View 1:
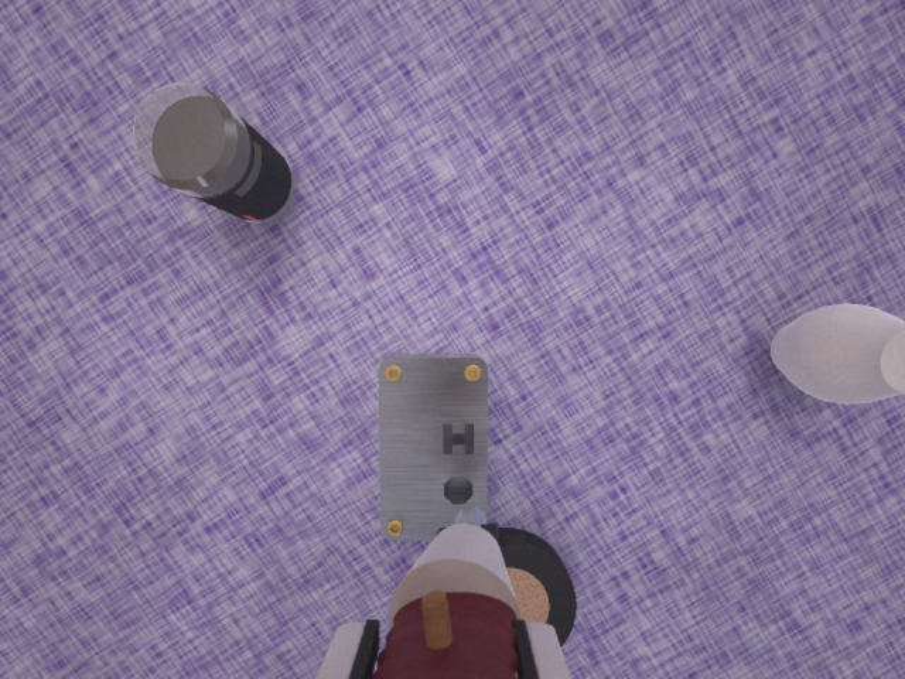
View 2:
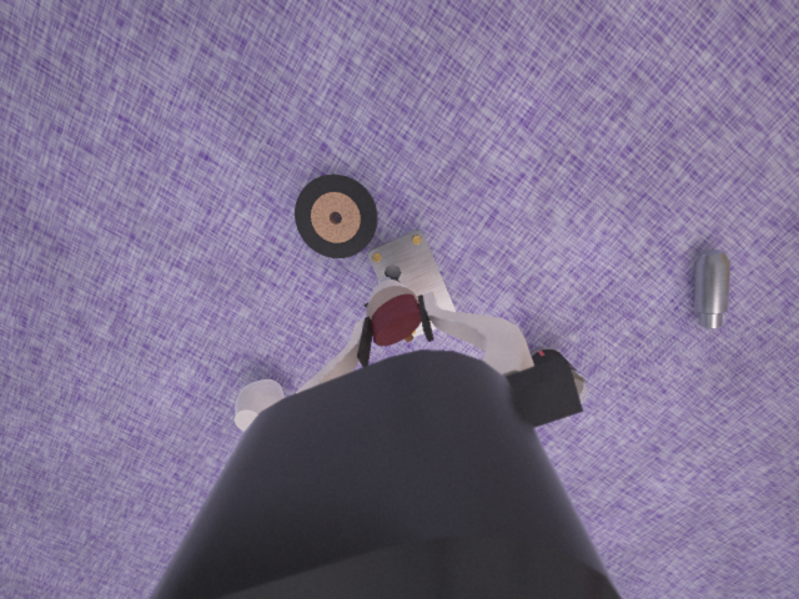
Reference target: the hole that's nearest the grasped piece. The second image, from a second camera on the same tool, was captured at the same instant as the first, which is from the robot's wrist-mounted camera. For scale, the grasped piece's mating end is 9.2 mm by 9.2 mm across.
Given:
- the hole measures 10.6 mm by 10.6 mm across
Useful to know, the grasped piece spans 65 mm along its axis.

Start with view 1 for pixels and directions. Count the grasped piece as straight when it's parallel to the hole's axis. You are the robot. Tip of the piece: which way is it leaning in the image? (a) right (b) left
a
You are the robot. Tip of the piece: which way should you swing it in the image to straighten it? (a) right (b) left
b
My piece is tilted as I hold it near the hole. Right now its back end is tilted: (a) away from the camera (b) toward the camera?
b
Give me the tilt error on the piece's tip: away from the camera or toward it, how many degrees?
Away from the camera, 5.1°
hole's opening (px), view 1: (458, 490)
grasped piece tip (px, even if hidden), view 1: (471, 520)
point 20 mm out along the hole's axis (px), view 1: (458, 519)
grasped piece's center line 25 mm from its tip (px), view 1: (463, 567)
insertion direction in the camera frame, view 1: [0.00, -0.07, 1.00]
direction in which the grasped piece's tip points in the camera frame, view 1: [0.13, 0.02, 0.99]
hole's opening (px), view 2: (392, 272)
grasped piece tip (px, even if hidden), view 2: (385, 283)
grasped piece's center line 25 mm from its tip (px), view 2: (389, 297)
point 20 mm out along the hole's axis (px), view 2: (391, 280)
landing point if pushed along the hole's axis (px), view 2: (387, 275)
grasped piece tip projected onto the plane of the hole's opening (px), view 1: (469, 489)
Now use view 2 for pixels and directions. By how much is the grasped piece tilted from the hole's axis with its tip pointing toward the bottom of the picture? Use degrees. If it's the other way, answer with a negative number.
-1.5
